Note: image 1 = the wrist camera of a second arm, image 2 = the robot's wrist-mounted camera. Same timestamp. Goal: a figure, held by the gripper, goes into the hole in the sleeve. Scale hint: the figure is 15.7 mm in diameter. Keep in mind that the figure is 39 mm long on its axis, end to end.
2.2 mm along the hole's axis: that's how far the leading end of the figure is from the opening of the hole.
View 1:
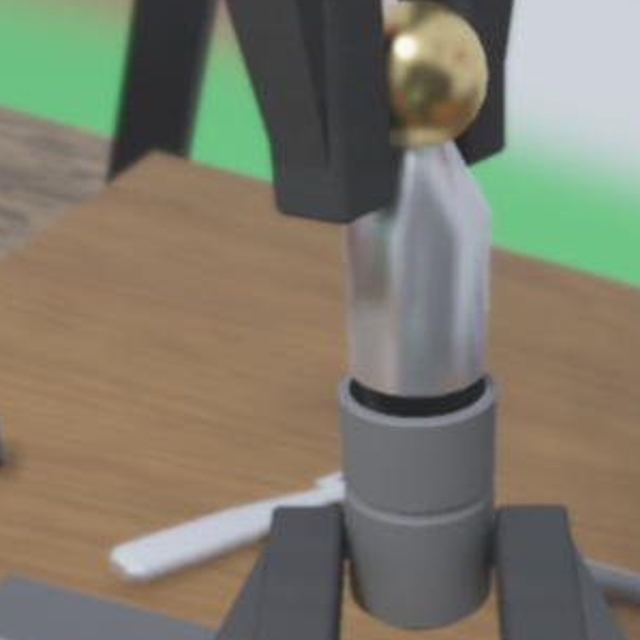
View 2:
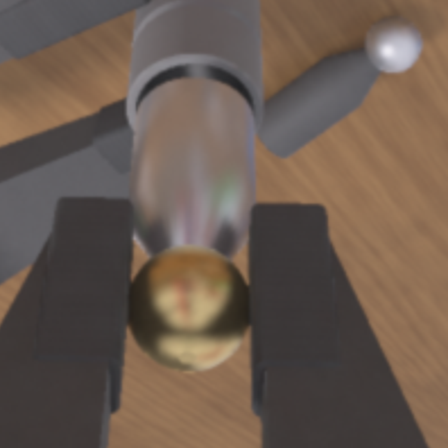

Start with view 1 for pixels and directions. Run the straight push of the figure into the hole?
Yes. It's lined up and straight, so slide it straight in.
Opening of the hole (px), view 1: (417, 385)
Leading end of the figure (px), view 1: (417, 368)
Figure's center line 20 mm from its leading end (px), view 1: (416, 197)
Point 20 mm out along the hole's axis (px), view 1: (414, 217)
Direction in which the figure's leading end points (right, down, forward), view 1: [0.00, 0.85, 0.52]
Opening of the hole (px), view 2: (195, 111)
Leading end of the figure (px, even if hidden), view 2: (194, 121)
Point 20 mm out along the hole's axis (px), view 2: (191, 215)
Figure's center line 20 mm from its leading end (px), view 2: (191, 229)
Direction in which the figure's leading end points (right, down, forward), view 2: [-0.01, -0.67, 0.74]
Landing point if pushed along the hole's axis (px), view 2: (195, 111)
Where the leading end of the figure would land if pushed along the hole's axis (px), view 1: (417, 385)
